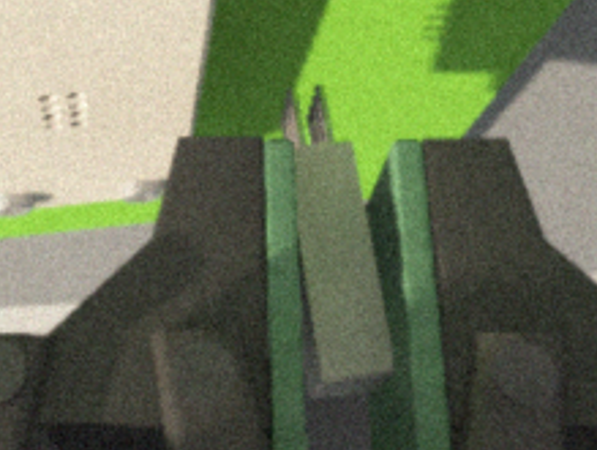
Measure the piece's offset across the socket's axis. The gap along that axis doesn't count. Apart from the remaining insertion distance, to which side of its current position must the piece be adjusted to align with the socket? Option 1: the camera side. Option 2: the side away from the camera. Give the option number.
1

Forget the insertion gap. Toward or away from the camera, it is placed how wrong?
Too far away from the camera

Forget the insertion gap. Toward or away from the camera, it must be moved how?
Toward the camera

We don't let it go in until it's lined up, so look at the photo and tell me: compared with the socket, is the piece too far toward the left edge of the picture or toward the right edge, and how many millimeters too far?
Toward the right edge, 22.3 mm

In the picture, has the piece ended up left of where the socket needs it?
No
